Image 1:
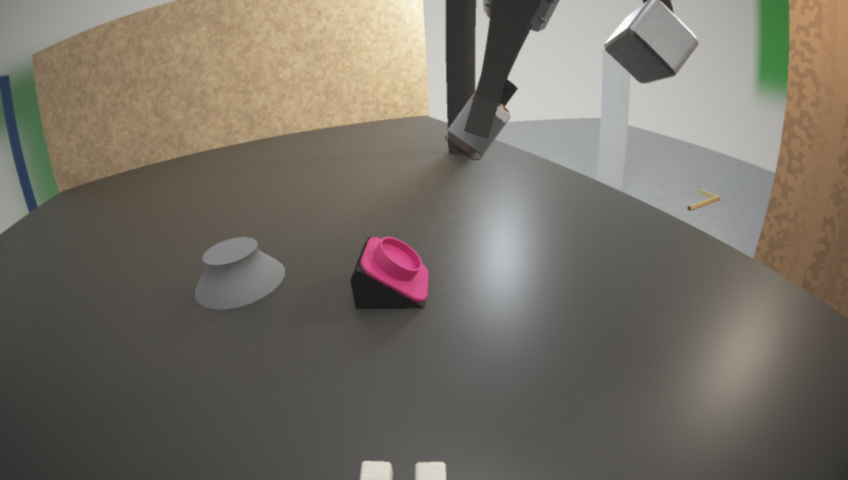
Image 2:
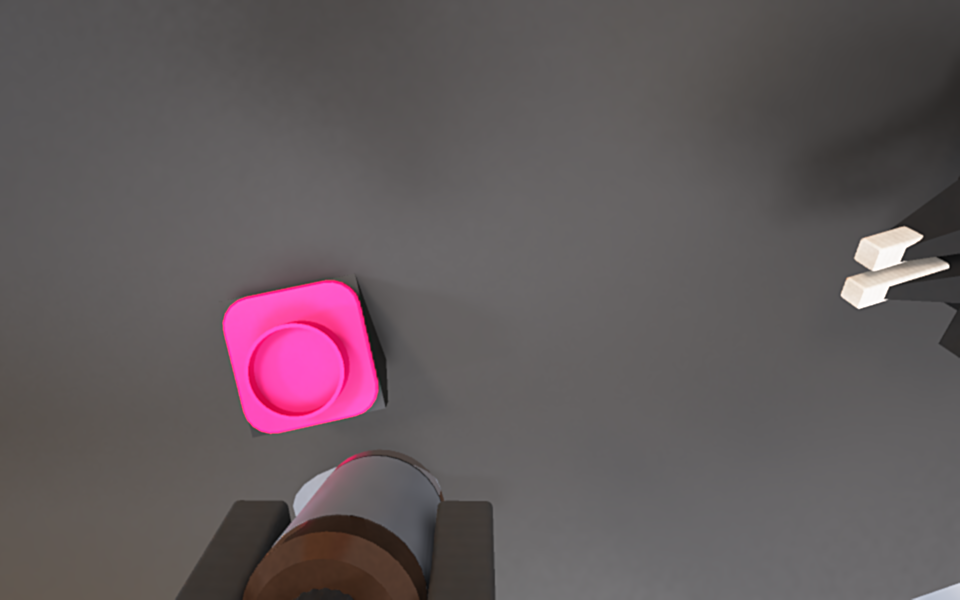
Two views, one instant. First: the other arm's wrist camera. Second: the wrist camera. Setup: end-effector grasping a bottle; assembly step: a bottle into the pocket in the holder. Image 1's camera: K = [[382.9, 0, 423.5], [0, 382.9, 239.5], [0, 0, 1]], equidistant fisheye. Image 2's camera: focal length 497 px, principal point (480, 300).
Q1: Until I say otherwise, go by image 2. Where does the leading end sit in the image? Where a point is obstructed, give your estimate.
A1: (384, 506)

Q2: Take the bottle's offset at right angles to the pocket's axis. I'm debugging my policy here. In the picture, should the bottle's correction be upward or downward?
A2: Upward

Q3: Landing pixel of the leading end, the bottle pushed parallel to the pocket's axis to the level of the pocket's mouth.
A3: (414, 389)

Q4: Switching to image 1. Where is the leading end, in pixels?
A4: (459, 150)

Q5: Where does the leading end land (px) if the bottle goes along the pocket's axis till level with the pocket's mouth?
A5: (374, 272)

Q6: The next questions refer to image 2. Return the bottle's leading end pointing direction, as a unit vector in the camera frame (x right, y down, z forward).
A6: [0.03, -0.06, 1.00]

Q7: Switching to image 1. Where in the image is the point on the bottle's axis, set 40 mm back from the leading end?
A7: (507, 85)

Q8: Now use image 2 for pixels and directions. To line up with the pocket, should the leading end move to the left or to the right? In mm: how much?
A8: left, 40 mm

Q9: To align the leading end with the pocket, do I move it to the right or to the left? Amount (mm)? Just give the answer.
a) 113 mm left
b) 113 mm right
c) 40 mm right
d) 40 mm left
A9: d

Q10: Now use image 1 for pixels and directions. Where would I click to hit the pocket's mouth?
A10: (401, 253)

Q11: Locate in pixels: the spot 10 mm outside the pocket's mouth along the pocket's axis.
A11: (409, 242)

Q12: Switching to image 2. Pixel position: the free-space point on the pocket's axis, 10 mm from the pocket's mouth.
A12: (284, 378)

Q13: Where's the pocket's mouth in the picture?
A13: (294, 372)

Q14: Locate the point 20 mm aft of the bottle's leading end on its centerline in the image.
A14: (350, 579)

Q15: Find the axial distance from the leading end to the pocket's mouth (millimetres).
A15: 84 mm

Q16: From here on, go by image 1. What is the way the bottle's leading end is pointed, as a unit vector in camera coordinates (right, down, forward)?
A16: [-0.56, 0.77, 0.30]

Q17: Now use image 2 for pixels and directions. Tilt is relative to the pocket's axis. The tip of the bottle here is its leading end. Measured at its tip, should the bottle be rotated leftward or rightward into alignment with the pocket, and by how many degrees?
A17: Leftward, 5.7°

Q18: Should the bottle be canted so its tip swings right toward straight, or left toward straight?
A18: Left

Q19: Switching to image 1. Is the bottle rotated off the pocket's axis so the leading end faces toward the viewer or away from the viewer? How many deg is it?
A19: toward, 5.7°

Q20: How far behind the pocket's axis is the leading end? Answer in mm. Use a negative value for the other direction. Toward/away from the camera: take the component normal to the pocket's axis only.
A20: -40

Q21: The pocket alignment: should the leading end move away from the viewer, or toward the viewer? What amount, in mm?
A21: away, 40 mm
